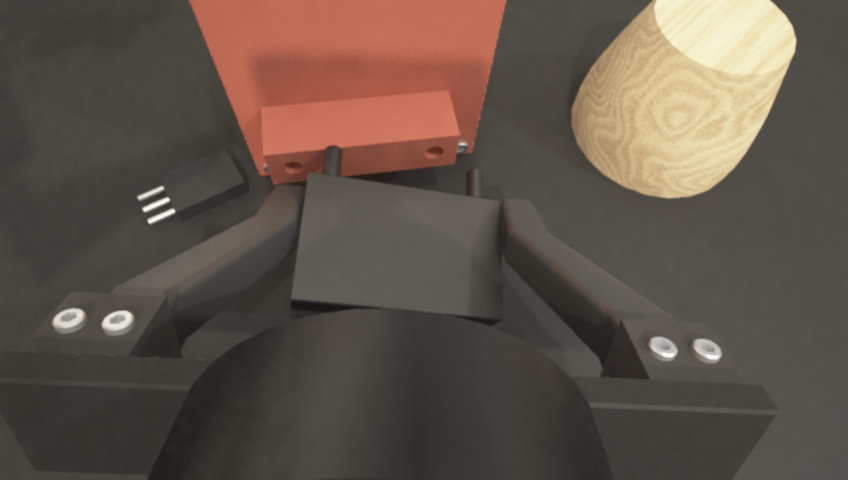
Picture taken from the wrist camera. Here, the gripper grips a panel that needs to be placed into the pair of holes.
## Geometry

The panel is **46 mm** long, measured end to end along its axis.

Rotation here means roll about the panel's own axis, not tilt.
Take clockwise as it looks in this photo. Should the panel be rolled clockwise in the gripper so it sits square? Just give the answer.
no
